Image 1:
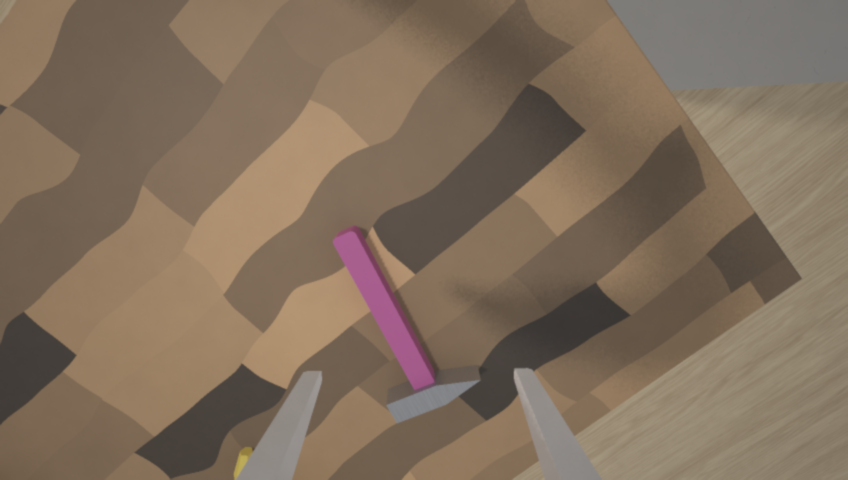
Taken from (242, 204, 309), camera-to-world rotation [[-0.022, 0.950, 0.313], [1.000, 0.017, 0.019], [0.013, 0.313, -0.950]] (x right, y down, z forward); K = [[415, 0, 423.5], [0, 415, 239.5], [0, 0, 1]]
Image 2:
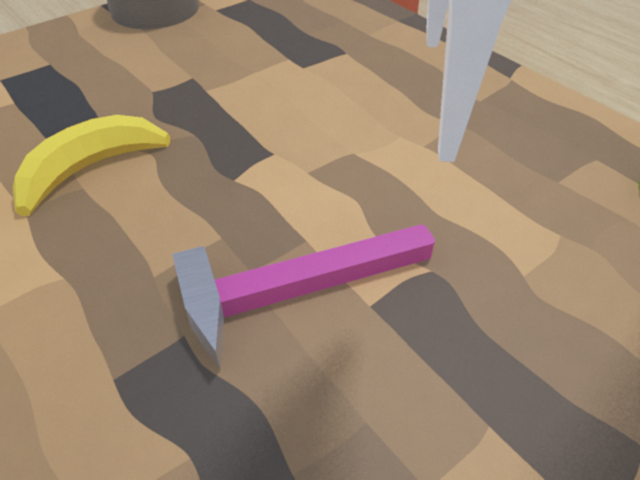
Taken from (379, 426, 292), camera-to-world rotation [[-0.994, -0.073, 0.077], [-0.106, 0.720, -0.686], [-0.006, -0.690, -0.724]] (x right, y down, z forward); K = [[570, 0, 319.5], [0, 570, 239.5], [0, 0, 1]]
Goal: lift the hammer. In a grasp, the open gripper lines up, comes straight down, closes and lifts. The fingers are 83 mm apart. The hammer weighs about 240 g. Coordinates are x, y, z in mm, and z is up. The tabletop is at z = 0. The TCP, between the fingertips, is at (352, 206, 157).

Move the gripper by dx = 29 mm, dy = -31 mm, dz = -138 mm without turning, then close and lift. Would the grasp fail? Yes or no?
Yes

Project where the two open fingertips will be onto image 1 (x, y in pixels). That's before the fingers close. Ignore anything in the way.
(322, 294) and (430, 293)

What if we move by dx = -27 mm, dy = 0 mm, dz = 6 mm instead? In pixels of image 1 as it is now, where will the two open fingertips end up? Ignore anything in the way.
(314, 327) and (523, 324)

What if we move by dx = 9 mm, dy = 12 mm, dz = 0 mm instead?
(350, 393) and (539, 390)
